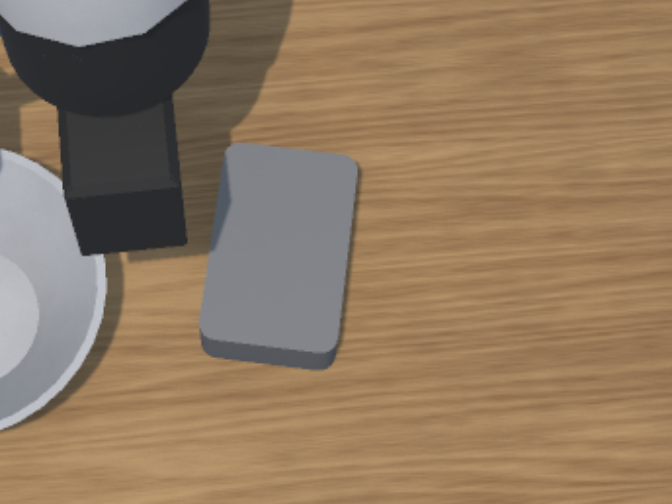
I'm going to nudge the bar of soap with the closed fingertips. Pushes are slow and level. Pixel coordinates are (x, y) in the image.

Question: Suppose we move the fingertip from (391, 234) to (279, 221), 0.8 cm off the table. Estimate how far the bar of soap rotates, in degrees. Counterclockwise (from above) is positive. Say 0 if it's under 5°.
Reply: 29
